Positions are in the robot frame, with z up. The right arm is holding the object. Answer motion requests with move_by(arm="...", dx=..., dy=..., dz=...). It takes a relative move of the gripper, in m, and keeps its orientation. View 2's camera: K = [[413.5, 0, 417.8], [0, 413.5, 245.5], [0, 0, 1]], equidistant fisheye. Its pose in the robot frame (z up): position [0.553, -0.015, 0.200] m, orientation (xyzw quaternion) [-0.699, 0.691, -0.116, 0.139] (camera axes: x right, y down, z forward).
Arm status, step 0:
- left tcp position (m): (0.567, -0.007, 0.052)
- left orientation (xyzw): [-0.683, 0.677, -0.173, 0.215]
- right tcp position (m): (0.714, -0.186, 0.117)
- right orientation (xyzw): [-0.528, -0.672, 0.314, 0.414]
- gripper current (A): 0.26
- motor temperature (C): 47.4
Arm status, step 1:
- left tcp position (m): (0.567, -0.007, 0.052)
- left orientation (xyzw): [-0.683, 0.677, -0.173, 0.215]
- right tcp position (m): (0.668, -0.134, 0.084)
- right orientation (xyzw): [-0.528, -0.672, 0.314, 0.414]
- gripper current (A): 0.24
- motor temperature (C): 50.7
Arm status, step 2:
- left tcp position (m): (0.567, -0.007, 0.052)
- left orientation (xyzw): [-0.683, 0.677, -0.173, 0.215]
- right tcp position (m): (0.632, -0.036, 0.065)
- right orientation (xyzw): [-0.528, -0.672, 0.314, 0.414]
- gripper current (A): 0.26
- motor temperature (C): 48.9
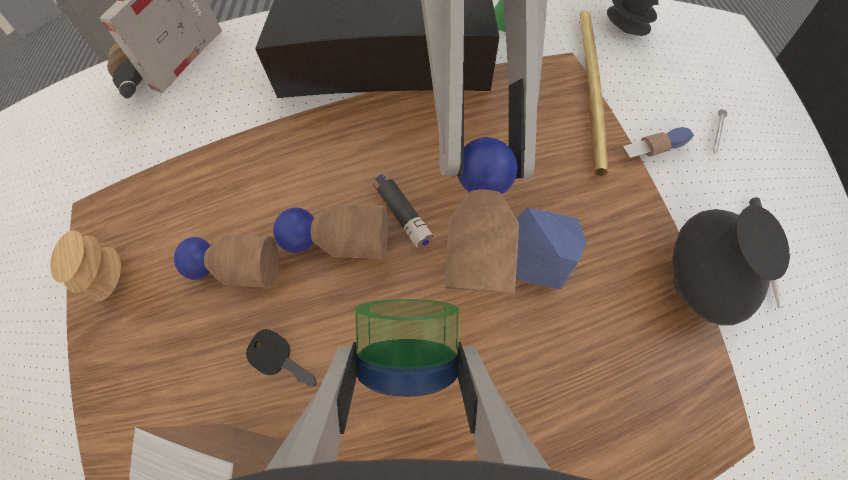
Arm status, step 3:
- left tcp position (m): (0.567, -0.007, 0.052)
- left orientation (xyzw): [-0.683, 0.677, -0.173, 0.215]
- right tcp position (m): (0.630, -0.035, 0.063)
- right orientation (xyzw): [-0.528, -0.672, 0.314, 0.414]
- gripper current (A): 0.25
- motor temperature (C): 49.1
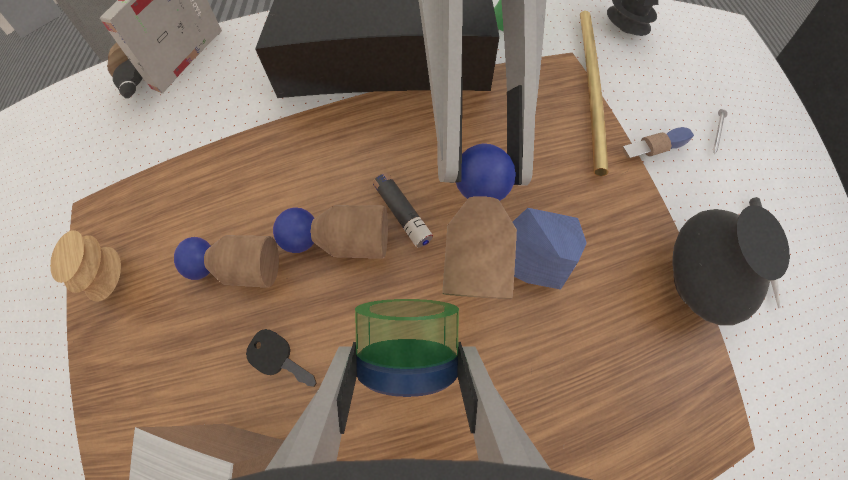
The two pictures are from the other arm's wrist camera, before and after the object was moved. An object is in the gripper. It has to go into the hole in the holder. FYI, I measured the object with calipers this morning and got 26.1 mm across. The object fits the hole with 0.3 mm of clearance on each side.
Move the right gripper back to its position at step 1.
move_by(arm="right", dx=0.038, dy=-0.099, dz=0.021)
